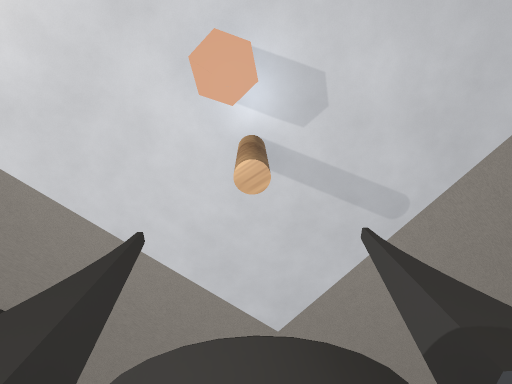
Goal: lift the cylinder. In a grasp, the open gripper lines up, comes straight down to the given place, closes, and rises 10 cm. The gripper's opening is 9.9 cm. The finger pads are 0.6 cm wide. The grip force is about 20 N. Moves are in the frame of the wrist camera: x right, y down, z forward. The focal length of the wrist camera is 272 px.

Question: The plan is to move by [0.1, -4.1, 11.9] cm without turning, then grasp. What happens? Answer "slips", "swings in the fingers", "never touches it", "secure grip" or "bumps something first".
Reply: secure grip

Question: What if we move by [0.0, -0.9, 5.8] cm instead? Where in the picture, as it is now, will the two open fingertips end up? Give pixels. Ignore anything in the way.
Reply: [180, 208] and [327, 205]

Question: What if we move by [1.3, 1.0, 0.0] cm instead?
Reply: [171, 259] and [389, 255]

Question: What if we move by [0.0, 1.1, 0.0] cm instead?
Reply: [144, 259] and [361, 255]
